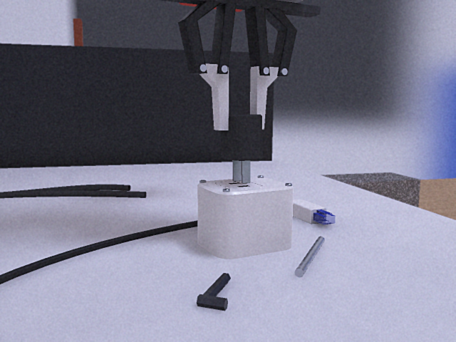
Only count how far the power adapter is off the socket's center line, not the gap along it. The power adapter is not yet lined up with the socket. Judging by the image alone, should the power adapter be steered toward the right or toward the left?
Toward the left

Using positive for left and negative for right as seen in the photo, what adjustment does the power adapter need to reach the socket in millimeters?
+1.7 mm
